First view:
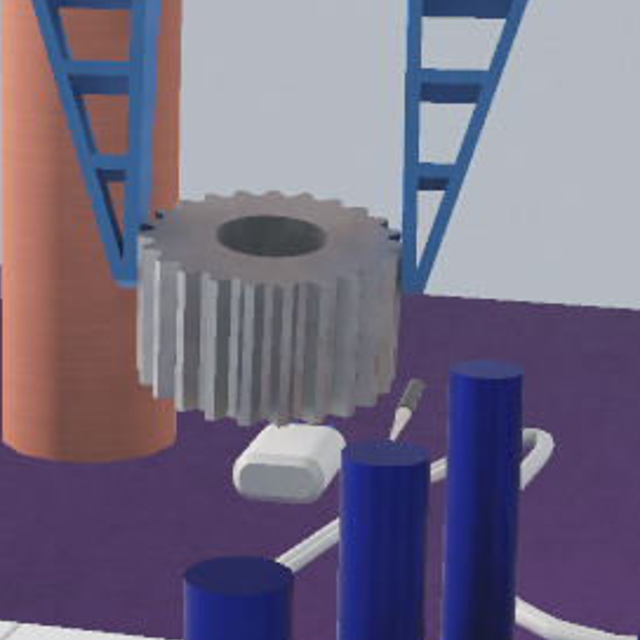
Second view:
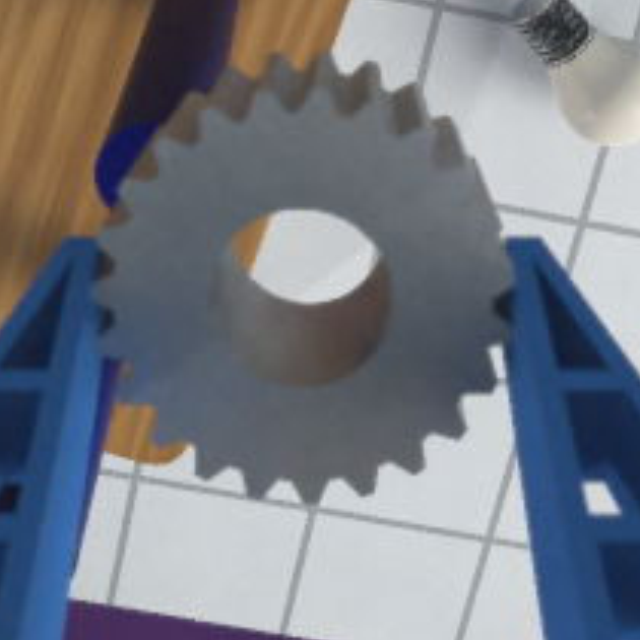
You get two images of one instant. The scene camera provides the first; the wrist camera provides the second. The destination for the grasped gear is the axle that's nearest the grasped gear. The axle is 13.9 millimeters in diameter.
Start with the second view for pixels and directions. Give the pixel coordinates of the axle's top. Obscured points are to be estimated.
[152, 176]

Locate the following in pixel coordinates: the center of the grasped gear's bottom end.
[308, 227]

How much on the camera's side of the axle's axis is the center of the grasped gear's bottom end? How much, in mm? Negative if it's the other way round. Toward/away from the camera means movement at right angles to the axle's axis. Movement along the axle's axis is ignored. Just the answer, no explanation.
2.6

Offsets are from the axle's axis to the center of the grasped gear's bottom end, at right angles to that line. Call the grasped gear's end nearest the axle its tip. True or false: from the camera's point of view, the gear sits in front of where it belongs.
True

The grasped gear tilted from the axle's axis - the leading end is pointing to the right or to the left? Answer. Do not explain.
right

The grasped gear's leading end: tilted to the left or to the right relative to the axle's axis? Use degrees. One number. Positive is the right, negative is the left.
3

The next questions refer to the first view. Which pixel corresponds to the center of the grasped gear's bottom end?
[266, 368]

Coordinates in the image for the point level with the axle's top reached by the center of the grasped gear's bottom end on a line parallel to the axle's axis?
[265, 449]

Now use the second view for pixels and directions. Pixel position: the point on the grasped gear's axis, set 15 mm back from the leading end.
[303, 274]

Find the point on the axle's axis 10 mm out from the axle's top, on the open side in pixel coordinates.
[141, 216]

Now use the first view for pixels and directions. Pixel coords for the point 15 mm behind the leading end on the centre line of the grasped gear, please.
[269, 277]

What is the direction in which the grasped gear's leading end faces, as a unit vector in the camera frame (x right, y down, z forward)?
[-0.05, 0.93, 0.36]

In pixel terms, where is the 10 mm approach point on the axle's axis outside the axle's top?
[387, 389]

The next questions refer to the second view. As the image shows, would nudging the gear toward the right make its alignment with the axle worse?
Yes

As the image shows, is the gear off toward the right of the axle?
Yes

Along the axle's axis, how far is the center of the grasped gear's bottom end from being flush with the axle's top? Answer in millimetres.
13.0 mm

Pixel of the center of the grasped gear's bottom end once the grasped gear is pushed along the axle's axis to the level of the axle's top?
[308, 175]

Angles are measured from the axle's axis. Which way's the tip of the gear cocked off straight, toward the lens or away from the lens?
Away

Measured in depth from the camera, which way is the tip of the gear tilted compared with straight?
Away from the camera

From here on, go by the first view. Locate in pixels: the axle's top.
[385, 453]

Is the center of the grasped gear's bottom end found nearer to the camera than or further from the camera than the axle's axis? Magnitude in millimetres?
further, 0.3 mm

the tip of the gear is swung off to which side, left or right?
left
